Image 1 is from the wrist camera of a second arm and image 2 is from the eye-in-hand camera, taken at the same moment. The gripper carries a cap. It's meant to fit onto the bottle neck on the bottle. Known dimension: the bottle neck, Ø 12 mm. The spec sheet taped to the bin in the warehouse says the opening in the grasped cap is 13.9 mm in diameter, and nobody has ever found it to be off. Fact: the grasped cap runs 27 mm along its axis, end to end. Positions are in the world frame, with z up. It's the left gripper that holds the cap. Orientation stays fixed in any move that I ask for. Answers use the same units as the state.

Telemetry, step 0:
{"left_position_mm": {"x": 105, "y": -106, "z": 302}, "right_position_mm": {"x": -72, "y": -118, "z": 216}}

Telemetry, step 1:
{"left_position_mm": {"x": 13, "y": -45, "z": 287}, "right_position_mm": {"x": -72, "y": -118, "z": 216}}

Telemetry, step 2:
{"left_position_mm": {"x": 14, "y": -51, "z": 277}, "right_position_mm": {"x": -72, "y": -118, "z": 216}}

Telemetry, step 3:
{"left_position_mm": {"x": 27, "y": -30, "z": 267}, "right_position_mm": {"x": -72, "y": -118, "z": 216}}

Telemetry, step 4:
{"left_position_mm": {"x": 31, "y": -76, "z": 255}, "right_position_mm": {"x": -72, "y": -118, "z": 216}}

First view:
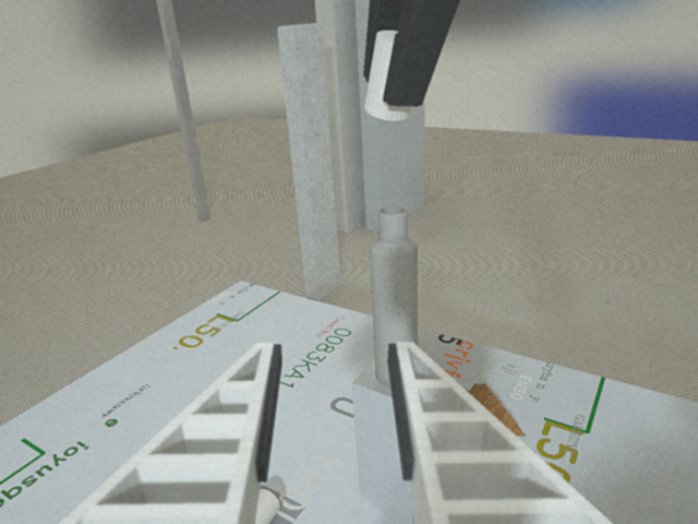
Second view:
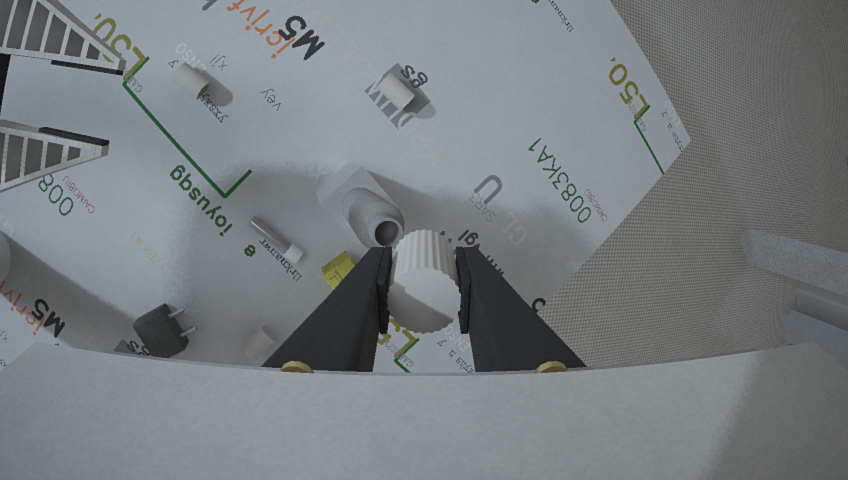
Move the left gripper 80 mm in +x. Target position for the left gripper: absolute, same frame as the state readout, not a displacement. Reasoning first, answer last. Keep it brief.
Now at {"x": 31, "y": -76, "z": 255}
Move by {"x": 80, "y": 0, "z": 0}
x: 31 + 80 = 111
y: -76 + 0 = -76
z: 255 + 0 = 255
Final answer: {"x": 111, "y": -76, "z": 255}
